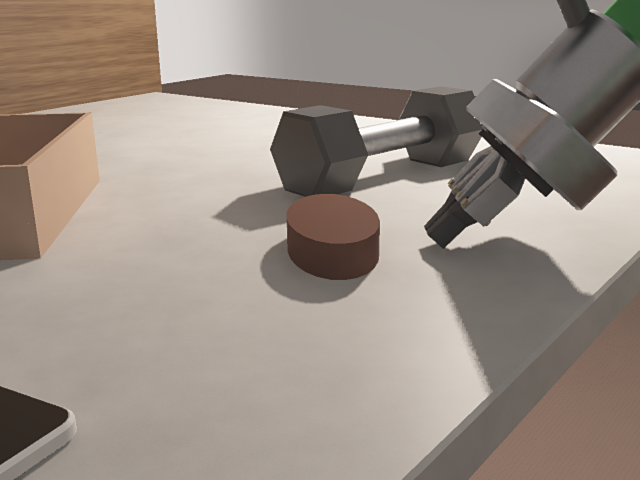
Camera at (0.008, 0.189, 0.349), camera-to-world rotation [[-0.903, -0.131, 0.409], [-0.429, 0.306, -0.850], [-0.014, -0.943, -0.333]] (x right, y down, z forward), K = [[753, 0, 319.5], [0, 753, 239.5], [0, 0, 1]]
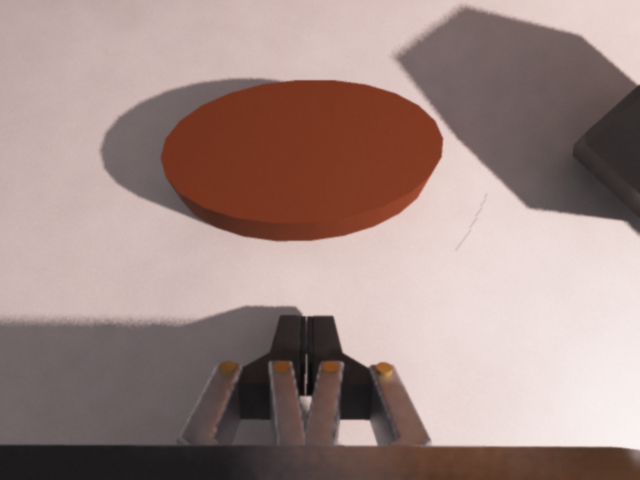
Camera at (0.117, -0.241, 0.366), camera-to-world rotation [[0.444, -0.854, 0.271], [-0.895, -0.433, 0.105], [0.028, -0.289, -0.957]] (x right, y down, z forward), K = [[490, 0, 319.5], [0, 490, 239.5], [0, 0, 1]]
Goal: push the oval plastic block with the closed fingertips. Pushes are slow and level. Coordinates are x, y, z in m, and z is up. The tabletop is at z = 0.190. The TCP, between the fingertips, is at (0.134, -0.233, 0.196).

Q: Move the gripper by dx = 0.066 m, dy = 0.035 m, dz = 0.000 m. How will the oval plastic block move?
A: It slides along with almost no turn.
